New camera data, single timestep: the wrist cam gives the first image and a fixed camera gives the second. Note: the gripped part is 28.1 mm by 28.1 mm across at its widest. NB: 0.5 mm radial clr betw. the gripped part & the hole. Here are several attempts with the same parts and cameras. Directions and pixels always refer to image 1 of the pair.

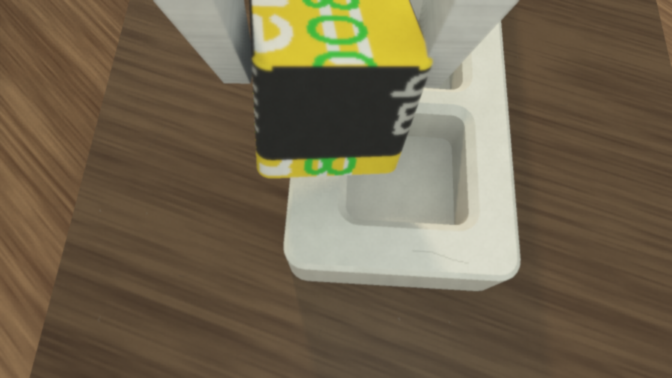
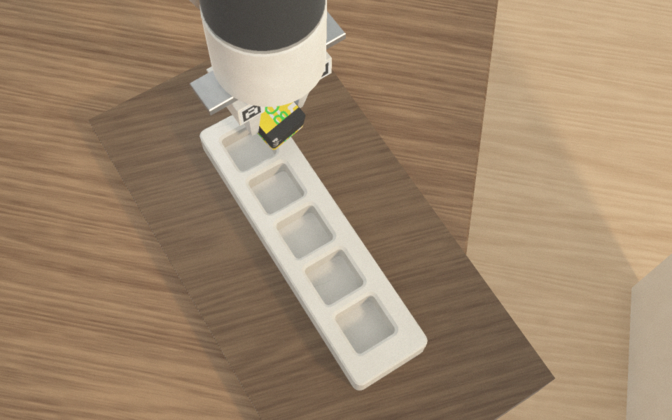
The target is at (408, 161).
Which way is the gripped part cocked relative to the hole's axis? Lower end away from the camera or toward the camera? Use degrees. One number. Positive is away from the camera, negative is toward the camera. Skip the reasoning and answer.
-16
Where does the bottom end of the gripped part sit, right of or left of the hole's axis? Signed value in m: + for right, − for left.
-0.0209
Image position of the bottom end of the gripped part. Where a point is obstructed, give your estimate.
(321, 124)

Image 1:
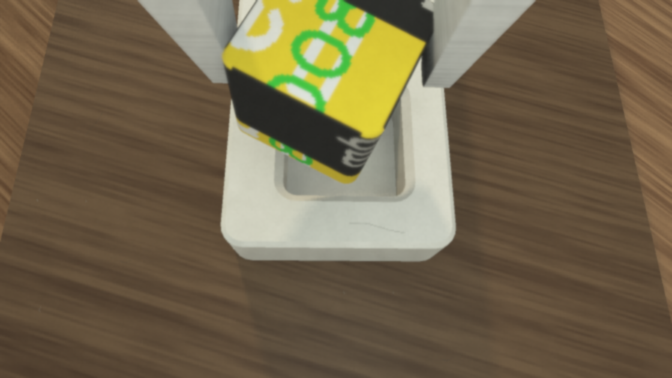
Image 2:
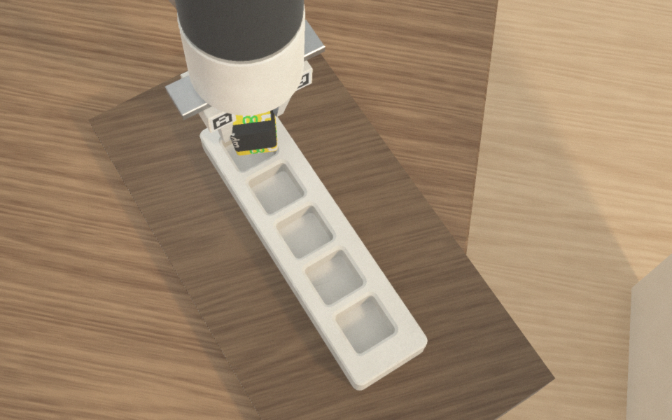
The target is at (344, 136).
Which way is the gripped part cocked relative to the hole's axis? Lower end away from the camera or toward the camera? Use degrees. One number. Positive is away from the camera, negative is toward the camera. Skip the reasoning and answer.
3
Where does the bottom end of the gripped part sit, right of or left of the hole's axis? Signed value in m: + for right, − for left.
-0.0057
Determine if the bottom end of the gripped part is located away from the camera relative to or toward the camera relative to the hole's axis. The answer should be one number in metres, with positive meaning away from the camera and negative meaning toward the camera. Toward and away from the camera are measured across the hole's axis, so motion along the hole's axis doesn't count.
0.0013
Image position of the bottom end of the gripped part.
(322, 104)
